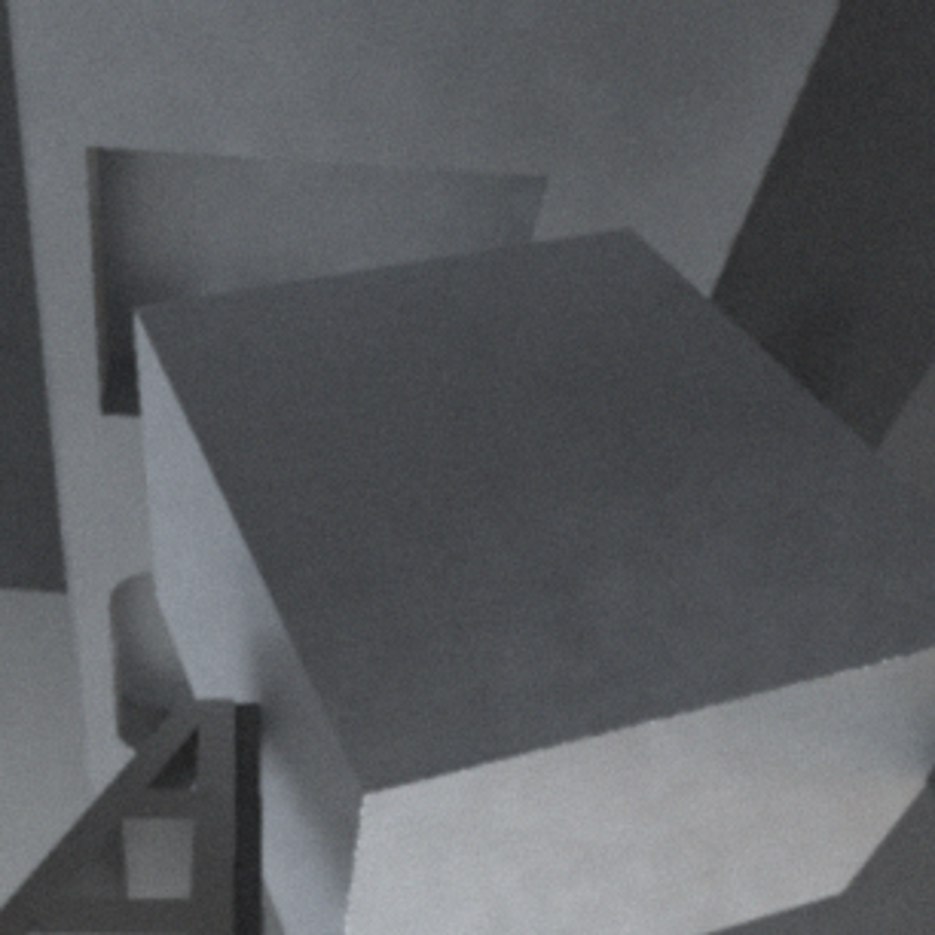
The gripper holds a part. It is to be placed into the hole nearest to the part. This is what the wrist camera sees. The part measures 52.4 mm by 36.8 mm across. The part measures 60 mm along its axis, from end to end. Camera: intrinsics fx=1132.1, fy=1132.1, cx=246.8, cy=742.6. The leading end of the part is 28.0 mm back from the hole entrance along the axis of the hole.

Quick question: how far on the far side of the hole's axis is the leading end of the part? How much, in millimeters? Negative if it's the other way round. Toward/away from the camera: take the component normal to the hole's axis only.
-3.5
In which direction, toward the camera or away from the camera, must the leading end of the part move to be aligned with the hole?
Away
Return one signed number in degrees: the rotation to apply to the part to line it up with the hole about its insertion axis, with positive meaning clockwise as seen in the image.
2.6
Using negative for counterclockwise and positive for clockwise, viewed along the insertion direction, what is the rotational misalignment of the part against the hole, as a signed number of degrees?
-2.6°
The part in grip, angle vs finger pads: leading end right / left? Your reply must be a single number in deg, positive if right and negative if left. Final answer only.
-17.6
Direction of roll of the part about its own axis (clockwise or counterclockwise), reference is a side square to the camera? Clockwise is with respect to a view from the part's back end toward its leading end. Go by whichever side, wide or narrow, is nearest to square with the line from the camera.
Clockwise
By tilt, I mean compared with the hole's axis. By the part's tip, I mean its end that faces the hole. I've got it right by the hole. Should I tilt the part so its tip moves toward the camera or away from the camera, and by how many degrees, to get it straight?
Tip toward the camera, 2.1°
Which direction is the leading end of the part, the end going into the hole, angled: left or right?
left
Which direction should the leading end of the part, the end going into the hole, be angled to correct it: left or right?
right
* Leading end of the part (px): [375, 424]
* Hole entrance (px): [302, 307]
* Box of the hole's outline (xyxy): [85, 146, 549, 435]
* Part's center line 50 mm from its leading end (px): [595, 763]
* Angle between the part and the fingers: 18.4°
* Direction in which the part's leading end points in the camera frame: [-0.30, -0.74, 0.60]
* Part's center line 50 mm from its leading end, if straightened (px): [408, 810]
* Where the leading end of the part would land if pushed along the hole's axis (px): [363, 276]
